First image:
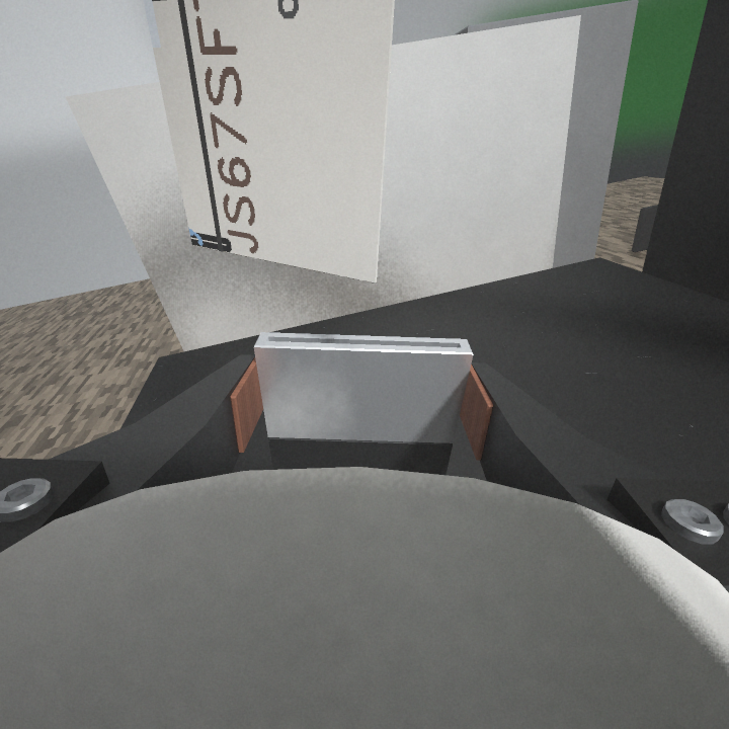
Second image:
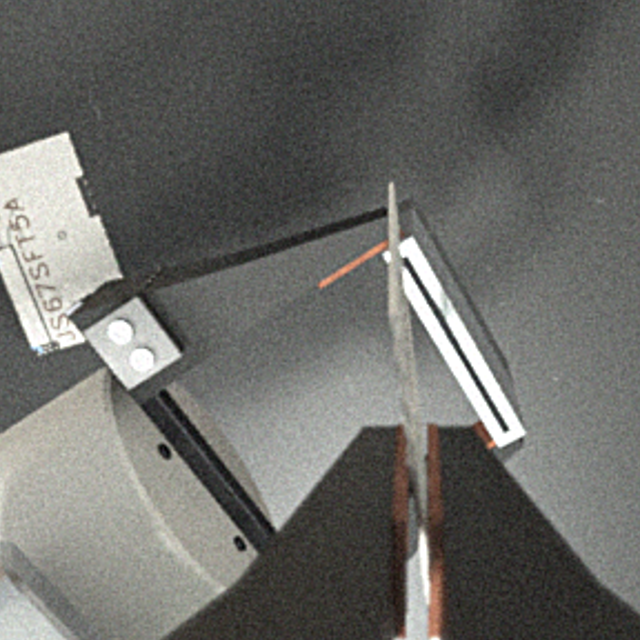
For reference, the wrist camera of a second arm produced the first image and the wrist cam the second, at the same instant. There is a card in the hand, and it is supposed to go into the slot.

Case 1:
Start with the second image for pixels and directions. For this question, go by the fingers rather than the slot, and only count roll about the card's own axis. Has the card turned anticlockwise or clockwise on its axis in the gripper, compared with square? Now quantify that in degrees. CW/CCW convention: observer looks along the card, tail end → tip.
Anticlockwise, 6°

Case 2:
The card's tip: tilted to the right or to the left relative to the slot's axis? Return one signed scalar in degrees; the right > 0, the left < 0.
-2

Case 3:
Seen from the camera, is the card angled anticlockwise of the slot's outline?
No

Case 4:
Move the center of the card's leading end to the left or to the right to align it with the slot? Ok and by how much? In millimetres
Right, 12 mm

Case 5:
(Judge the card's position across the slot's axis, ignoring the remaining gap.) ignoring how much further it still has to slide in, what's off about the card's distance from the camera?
it's too close

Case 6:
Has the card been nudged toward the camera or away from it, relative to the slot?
Toward it
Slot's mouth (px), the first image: x=363, y=342
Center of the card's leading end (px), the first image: x=276, y=262
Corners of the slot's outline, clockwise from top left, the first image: x=268, y=336, x=459, y=343, x=461, y=347, x=266, y=341
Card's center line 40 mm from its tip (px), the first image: x=258, y=56
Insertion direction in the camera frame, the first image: [-0.03, 0.83, 0.56]
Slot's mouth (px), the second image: x=458, y=349
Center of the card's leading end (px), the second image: x=406, y=308
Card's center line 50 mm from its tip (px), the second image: x=411, y=399
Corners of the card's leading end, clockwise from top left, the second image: x=390, y=189, x=394, y=189, x=420, y=411, x=417, y=412
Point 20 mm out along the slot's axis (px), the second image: x=461, y=379
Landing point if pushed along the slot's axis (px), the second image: x=407, y=278
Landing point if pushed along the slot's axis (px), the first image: x=284, y=342
